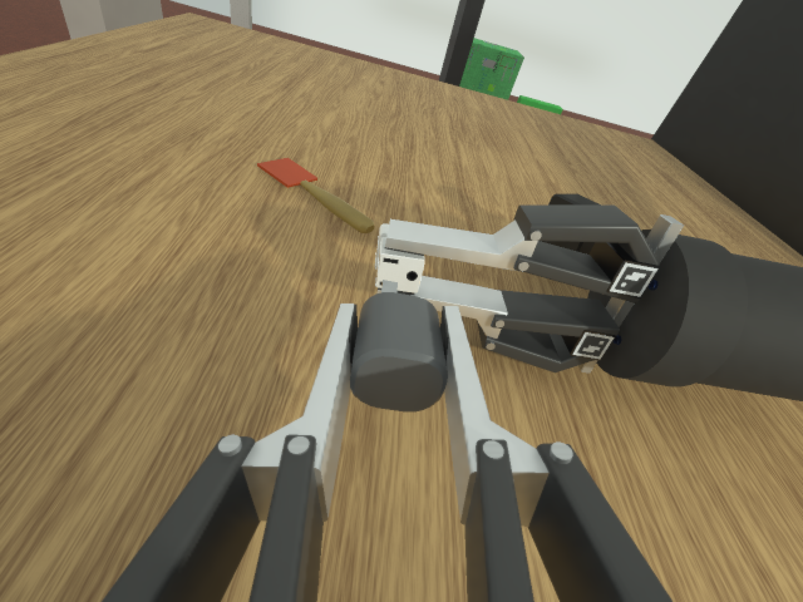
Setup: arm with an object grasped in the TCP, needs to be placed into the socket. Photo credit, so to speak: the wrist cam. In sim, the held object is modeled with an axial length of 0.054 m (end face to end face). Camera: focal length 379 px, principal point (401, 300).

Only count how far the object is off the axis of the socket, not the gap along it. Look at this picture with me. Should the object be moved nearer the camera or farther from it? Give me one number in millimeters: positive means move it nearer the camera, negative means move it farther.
+2 mm
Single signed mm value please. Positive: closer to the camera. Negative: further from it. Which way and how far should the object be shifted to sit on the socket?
2
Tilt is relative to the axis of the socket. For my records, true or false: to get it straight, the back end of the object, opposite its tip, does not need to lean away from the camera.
False
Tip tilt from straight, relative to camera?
2° away from the camera.
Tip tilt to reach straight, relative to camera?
2° toward the camera.
